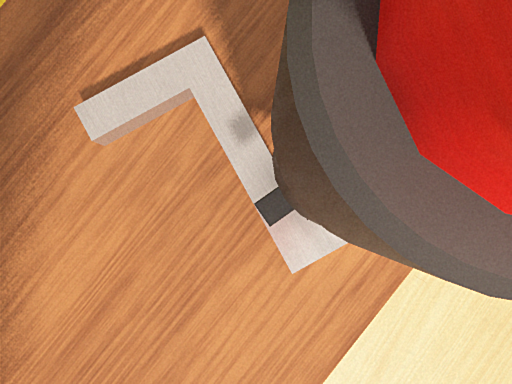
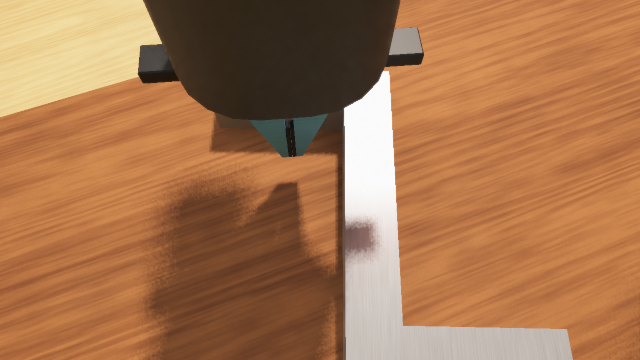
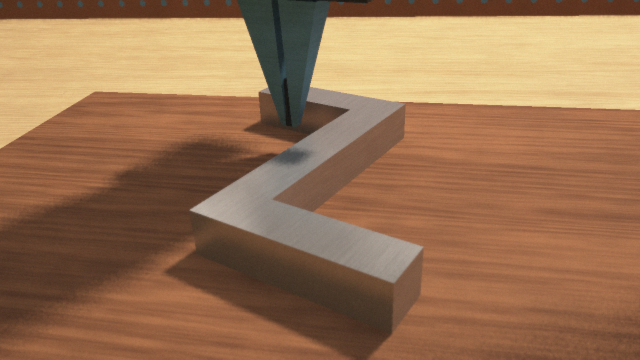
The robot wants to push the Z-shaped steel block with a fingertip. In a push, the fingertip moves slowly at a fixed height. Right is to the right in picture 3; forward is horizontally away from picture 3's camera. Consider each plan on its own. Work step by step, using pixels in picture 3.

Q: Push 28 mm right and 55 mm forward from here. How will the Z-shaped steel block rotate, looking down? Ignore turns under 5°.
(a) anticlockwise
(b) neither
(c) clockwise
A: Center of mass: (318, 166)
Path: (291, 125) to (339, 90)
Looking along the push, its line passes 32 mm left of the center of mass.
Pushing on the left turns it clockwise.
Answer: c

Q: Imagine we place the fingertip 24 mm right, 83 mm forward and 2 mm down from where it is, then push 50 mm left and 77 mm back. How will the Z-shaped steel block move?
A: Center of mass: (318, 166)
Path: (332, 80) to (245, 125)
Looking along the push, its line passes 61 mm right of the center of mass.
Pushing on the right turns it counterclockwise.
Answer: It slides, and turns counterclockwise by about 20° (seen from above).

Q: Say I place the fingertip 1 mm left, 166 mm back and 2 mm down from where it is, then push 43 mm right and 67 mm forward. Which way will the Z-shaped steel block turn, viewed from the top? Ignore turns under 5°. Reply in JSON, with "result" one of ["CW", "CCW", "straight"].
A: Center of mass: (318, 166)
Path: (261, 358) to (390, 224)
Looking along the push, its line passes 54 mm right of the center of mass.
Pushing on the right turns it counterclockwise.
Answer: {"result": "CCW"}

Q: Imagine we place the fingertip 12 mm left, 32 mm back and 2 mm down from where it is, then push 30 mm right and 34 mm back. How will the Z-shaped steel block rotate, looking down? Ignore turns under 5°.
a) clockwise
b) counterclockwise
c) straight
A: Center of mass: (318, 166)
Path: (263, 154) to (324, 185)
Looking along the push, its line passes 13 mm right of the center of mass.
Pushing on the right turns it counterclockwise.
Answer: b

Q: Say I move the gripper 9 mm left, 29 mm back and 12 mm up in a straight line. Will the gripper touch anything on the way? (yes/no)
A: Path of the gripper's tip: (291, 125) to (267, 124)
Height above the table: 15 mm to 27 mm
Nothing is in the way.
Answer: no

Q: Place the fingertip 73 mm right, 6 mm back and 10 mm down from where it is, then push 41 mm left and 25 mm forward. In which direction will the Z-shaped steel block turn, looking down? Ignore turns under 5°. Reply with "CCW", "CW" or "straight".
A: Center of mass: (318, 166)
Path: (427, 142) to (349, 126)
Looking along the push, its line passes 63 mm right of the center of mass.
Pushing on the right turns it counterclockwise.
Answer: CCW
